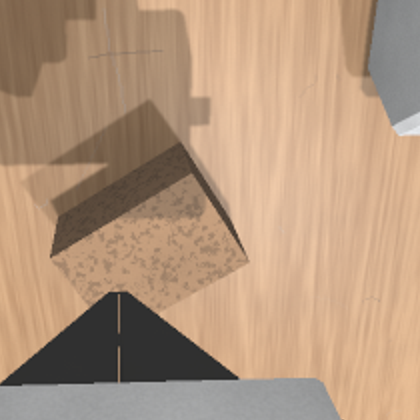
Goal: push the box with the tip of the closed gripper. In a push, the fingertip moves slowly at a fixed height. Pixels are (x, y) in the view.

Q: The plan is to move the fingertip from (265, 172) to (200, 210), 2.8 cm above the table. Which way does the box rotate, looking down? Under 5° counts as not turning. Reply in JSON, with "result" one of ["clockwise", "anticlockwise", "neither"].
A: {"result": "neither"}
